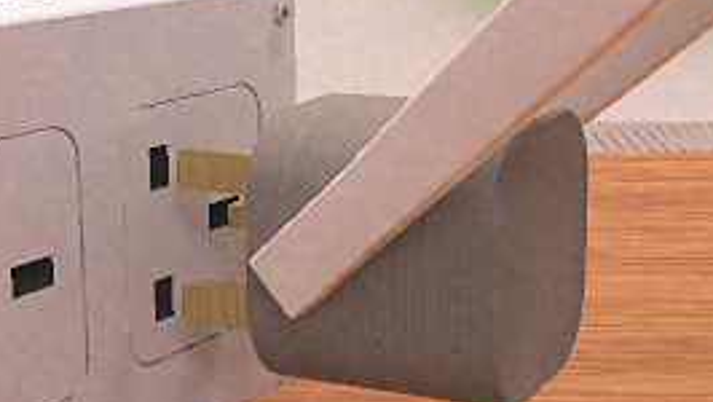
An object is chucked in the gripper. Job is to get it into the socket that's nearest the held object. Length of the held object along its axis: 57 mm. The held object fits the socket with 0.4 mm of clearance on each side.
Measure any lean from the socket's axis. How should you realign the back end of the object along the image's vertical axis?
Tilt it down
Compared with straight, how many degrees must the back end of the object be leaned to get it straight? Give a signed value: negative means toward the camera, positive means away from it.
-6°
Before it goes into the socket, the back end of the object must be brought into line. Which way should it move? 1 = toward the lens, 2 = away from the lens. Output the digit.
1
